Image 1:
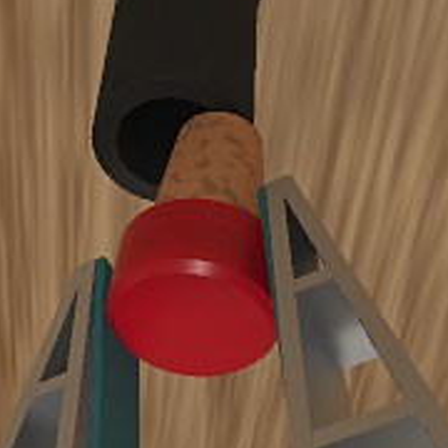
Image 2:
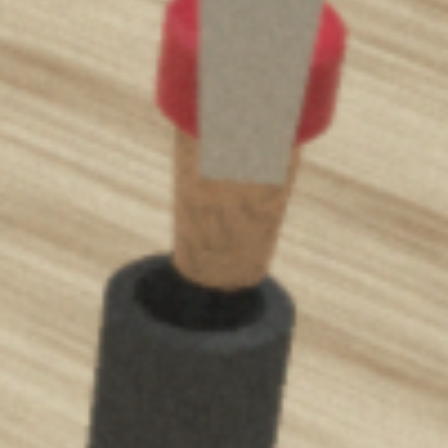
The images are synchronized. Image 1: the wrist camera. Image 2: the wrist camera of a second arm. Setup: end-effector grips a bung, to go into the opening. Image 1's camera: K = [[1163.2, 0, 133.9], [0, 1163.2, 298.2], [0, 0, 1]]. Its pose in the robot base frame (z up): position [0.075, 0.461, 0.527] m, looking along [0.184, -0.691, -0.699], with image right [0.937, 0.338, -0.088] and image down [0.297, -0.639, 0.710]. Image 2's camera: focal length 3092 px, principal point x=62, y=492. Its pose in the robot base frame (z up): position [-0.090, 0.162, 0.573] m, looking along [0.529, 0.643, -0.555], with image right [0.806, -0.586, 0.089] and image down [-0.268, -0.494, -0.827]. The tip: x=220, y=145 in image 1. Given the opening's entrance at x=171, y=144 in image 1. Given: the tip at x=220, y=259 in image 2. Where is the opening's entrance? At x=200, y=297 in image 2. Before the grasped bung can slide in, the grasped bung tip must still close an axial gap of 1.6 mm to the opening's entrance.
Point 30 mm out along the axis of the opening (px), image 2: x=234, y=39
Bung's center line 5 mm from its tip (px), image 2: x=226, y=220
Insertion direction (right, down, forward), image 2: [-0.09, 0.83, 0.55]
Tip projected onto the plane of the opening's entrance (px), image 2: x=219, y=272
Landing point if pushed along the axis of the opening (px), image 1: x=220, y=138
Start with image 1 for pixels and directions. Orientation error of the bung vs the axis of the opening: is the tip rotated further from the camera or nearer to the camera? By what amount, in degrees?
Nearer, 3 deg
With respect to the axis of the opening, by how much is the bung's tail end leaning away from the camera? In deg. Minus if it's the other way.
3
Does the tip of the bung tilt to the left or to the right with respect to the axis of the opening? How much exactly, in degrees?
Right, 4 deg
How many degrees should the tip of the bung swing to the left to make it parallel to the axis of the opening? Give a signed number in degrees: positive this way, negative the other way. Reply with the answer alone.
4
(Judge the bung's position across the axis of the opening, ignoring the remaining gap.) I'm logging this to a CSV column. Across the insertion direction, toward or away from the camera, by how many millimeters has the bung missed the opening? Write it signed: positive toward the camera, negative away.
1.6
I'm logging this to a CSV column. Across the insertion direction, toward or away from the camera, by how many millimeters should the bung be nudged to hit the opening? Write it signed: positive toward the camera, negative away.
-1.6
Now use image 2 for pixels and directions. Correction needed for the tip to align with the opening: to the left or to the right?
Left
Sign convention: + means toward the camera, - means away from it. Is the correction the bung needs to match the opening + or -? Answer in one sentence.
The correction is +.
